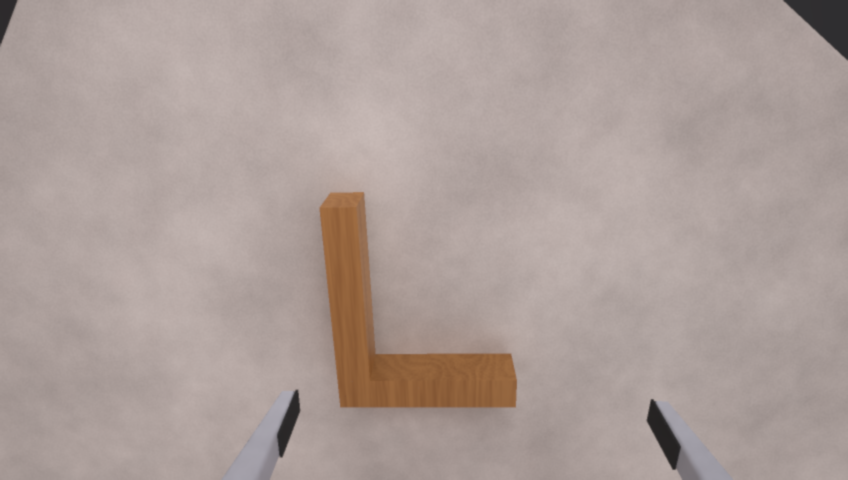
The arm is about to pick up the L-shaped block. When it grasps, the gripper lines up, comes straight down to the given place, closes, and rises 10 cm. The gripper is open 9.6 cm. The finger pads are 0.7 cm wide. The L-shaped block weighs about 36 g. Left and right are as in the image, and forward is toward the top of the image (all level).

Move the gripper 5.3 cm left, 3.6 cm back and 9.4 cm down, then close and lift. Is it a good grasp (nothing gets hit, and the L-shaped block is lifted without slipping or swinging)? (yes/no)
yes
